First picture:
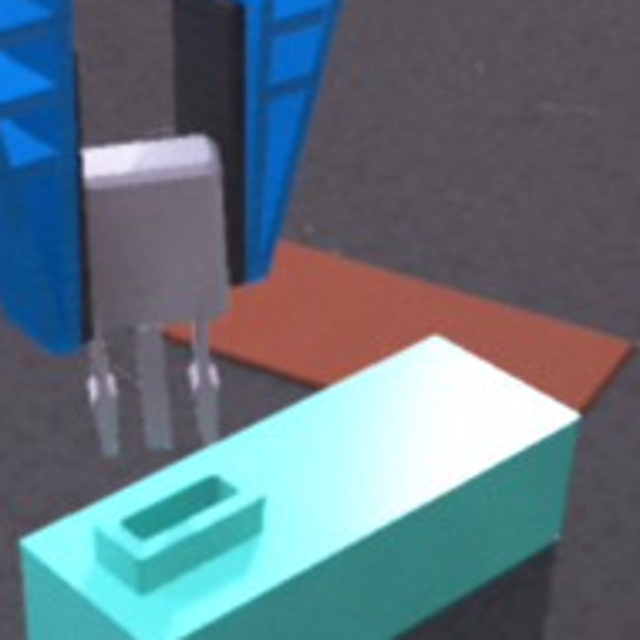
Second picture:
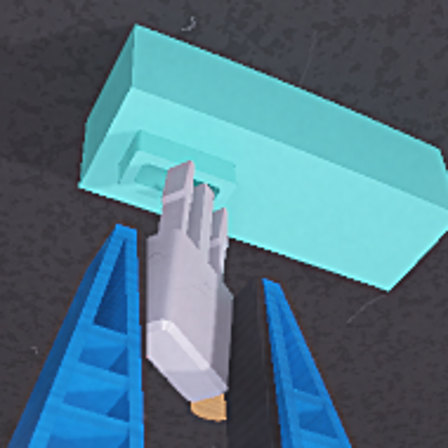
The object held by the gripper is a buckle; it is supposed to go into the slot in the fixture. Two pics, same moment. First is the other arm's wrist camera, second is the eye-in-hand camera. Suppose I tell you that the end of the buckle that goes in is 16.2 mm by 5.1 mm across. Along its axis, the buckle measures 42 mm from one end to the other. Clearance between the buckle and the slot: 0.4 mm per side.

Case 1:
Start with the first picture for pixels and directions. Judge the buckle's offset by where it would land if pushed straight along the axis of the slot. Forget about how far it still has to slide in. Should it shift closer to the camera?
Yes
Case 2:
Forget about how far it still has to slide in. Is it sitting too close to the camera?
No
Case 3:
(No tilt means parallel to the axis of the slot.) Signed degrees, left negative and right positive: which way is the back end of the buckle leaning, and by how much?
-4.0°
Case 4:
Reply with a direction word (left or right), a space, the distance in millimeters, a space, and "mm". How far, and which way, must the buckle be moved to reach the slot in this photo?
right 2.6 mm
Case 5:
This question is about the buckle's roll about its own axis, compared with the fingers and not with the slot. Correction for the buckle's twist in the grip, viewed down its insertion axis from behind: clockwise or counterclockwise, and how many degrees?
Counterclockwise 30.5°
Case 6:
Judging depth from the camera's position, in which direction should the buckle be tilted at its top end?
Away from the camera's position
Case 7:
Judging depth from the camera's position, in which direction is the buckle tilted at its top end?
Toward the camera's position
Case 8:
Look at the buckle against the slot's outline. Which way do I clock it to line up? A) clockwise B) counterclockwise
B
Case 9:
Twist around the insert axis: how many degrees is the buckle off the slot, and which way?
34.5°, clockwise
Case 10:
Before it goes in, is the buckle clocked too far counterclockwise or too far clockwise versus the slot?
clockwise
